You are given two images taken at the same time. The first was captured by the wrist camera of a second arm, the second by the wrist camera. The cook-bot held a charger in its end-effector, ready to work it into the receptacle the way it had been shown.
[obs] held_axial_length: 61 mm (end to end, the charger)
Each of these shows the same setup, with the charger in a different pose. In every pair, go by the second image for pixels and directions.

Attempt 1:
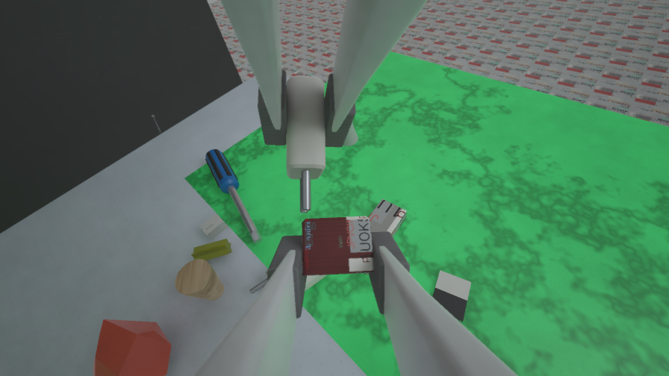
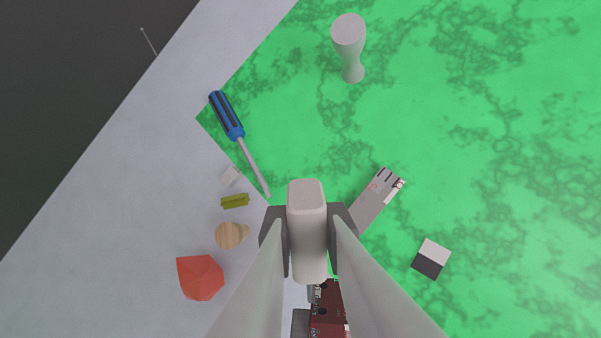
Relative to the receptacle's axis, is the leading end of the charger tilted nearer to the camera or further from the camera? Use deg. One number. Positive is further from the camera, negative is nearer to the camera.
+10
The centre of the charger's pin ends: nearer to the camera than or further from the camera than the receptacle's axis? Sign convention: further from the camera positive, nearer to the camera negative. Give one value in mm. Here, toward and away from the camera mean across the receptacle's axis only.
+1.5
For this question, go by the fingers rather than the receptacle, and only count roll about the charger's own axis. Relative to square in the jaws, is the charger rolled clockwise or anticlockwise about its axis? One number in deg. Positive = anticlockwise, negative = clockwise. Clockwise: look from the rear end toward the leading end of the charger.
0
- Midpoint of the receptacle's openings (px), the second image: (322, 297)
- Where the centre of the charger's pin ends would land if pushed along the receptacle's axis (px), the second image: (310, 296)
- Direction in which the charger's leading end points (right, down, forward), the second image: [0.06, 0.91, 0.40]

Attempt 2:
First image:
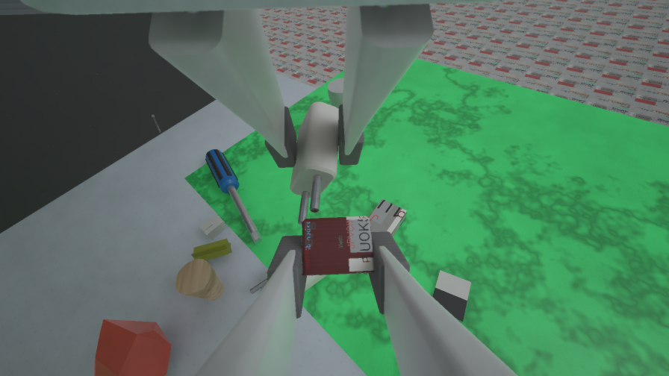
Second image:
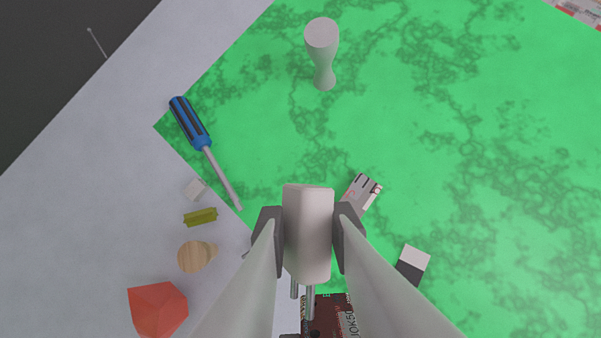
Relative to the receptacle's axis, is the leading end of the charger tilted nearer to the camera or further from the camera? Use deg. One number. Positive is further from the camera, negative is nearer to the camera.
-10
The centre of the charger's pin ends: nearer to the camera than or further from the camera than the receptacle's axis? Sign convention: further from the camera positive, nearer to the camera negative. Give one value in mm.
+2.0
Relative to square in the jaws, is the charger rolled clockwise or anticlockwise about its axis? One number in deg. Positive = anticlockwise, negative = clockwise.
+23
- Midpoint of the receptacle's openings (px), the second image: (313, 317)
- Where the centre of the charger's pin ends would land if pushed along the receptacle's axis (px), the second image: (301, 315)
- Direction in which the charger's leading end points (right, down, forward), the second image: [-0.05, 1.00, 0.00]

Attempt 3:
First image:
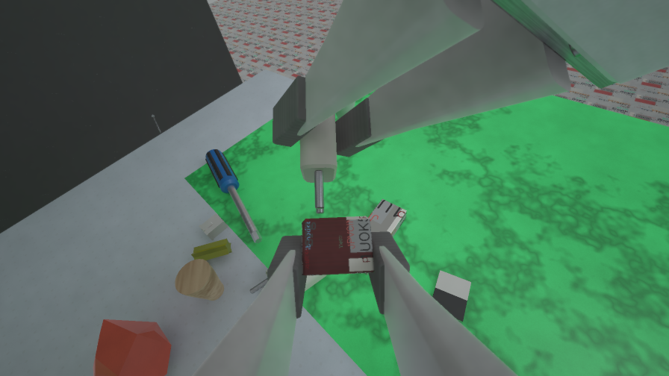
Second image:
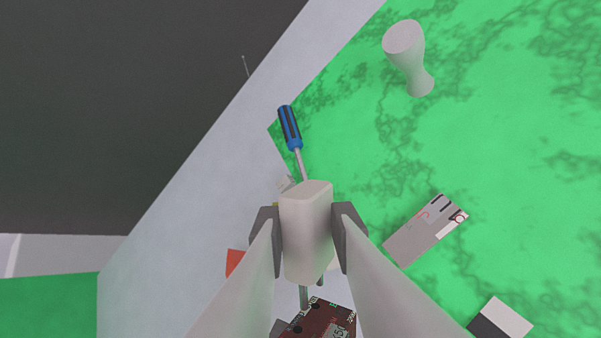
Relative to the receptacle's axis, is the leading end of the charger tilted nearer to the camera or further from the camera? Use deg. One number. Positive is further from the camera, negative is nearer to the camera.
+5
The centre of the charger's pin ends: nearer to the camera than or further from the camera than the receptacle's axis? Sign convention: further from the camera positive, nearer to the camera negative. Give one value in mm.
+5.5
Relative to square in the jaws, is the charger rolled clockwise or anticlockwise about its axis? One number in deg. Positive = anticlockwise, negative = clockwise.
-30
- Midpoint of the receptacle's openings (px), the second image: (307, 317)
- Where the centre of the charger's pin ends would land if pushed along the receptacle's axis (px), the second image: (312, 309)
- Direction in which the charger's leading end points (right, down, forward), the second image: [0.06, 0.97, 0.24]
